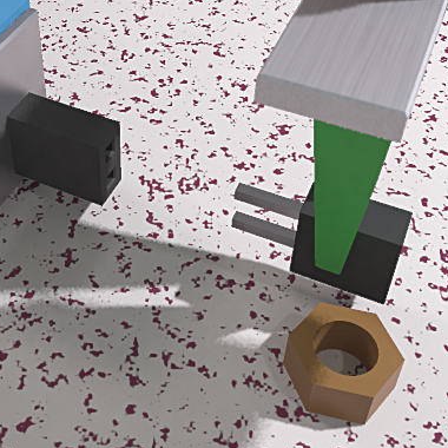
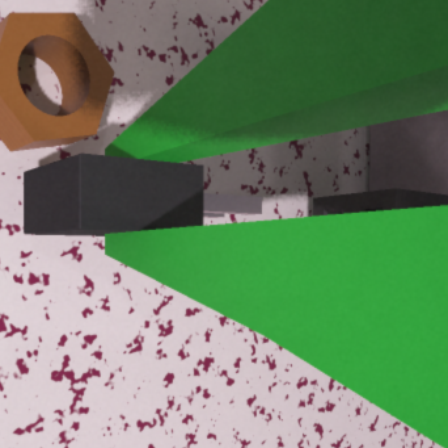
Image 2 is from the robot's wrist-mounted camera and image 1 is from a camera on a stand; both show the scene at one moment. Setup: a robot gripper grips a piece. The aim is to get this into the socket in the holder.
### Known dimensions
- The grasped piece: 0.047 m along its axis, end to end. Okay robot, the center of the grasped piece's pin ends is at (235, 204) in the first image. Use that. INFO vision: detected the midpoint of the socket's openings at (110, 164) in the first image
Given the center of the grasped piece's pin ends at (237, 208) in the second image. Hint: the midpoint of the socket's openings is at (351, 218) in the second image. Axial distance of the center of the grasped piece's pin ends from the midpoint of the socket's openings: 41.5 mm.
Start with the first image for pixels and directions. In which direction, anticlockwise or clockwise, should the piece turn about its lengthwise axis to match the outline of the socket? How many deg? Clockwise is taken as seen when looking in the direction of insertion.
0 degrees
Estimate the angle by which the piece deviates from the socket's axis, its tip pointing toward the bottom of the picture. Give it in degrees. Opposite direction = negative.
1
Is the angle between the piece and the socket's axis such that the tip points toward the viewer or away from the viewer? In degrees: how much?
1 degree toward
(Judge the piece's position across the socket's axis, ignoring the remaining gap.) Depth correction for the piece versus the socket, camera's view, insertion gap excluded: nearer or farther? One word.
farther
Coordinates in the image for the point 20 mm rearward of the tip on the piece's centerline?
(301, 227)
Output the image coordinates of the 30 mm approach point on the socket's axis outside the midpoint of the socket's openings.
(198, 195)
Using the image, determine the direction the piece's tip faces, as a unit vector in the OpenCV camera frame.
[-0.89, -0.27, 0.37]
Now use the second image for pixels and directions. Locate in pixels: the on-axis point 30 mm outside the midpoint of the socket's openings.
(268, 211)
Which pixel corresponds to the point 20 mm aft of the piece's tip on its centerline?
(165, 204)
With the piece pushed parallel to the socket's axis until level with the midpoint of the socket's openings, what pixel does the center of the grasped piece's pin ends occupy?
(356, 218)
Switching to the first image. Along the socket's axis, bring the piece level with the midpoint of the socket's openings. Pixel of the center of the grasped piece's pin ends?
(110, 161)
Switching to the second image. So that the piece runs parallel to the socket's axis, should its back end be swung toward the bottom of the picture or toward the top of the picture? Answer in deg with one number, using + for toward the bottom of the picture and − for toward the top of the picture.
-1
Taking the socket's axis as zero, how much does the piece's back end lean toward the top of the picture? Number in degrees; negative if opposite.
-1
